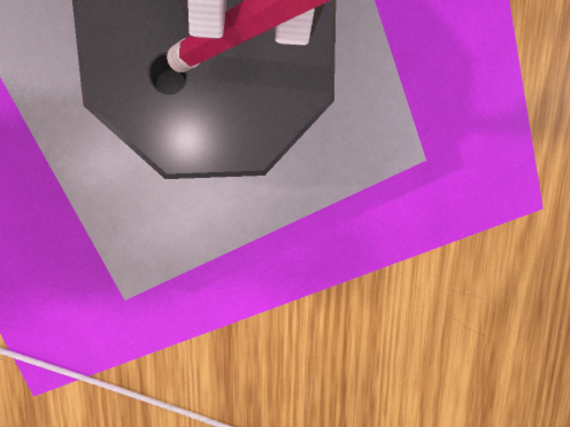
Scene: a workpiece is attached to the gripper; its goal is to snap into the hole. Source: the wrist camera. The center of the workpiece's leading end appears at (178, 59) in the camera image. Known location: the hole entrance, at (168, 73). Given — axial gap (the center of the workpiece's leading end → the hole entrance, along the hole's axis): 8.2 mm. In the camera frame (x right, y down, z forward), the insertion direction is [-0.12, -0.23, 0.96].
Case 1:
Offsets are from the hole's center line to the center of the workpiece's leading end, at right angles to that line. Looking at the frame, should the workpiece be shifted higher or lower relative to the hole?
Lower
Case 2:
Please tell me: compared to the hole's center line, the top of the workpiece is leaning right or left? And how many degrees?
Right, 19.2 degrees
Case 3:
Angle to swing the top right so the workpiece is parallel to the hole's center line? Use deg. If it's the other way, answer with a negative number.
-19.2
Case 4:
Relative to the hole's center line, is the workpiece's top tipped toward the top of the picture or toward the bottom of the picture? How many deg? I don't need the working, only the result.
Up, 1.3 degrees
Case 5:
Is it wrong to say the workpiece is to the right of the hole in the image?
No
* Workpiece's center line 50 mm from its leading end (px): (254, 16)
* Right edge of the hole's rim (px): (186, 73)
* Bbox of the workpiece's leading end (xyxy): [169, 48, 188, 69]
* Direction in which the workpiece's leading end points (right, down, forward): [-0.44, -0.19, 0.88]
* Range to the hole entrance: 16.0 cm
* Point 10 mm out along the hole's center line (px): (166, 68)
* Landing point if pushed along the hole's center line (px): (179, 63)
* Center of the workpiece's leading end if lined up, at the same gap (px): (167, 69)
